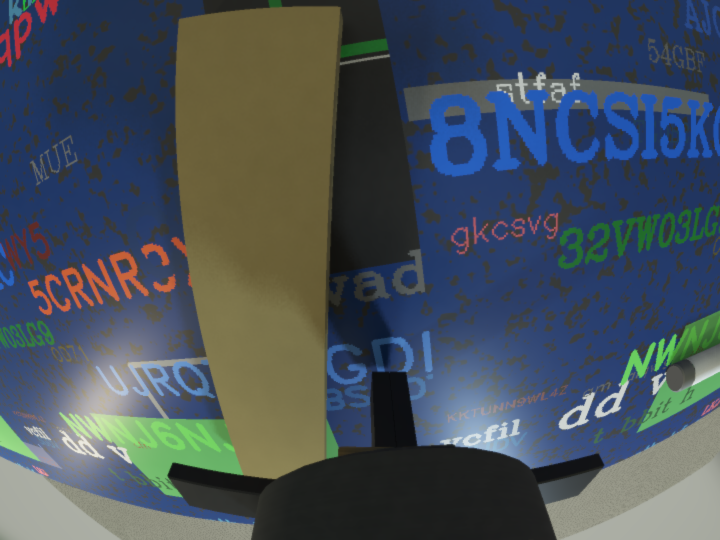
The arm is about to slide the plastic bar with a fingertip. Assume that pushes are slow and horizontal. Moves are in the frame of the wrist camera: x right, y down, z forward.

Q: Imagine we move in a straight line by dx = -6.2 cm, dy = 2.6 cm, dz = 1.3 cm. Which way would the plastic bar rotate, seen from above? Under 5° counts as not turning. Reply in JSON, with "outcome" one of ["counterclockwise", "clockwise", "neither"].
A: {"outcome": "clockwise"}
